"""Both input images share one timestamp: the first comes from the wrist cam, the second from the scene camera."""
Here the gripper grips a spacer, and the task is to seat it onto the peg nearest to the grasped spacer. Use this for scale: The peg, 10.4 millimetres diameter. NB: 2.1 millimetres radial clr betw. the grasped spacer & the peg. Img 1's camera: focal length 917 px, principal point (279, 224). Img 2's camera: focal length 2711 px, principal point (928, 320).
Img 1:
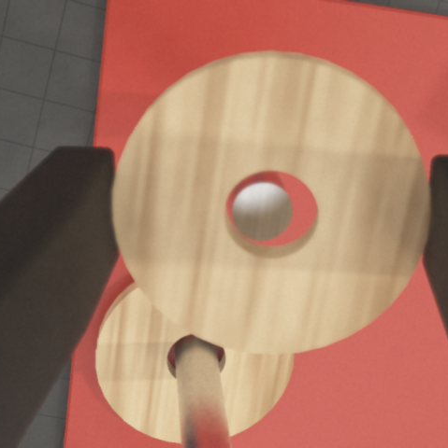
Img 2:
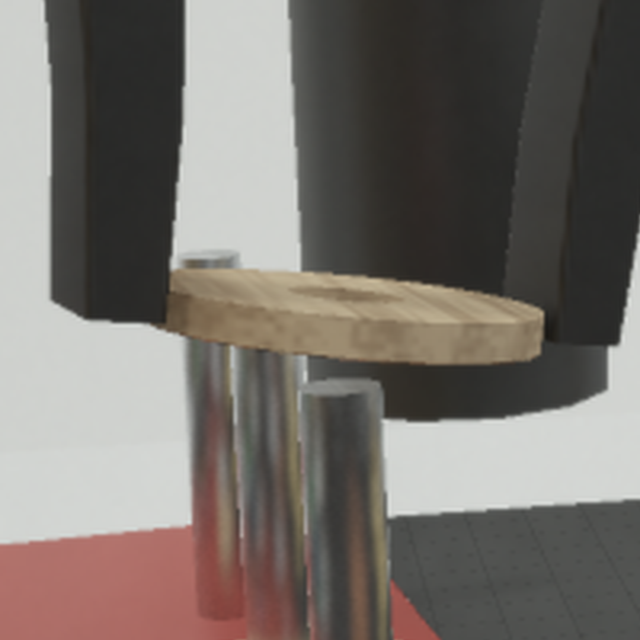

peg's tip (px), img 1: (262, 212)
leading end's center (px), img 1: (271, 203)
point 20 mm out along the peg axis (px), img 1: (279, 259)
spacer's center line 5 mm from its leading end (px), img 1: (271, 215)
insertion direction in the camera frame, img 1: [-0.14, -0.36, 0.92]
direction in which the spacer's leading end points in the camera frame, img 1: [0.01, -0.37, 0.93]
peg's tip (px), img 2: (339, 386)
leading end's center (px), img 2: (343, 334)
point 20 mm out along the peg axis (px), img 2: (331, 230)
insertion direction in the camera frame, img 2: [0.01, 0.98, 0.18]
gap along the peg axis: 0.74 cm
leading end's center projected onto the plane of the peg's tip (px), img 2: (346, 392)
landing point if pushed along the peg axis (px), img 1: (265, 189)

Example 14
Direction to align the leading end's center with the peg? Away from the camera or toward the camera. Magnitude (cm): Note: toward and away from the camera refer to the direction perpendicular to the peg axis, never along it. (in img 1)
away, 0.37 cm

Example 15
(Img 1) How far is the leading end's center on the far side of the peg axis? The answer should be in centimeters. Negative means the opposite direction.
-0.37

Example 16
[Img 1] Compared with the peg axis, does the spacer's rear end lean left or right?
left

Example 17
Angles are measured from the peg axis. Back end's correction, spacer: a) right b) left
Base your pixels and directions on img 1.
a

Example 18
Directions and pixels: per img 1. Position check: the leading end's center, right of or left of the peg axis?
right

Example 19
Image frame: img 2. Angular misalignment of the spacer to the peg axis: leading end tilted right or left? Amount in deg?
left, 8 deg

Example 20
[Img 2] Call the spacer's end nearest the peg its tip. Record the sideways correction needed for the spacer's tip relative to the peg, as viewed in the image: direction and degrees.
Right, 8°

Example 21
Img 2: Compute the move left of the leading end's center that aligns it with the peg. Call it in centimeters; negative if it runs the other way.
0.08

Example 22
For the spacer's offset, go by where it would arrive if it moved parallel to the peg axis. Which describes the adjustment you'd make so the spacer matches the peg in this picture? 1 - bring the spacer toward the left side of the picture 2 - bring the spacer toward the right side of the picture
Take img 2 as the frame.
1
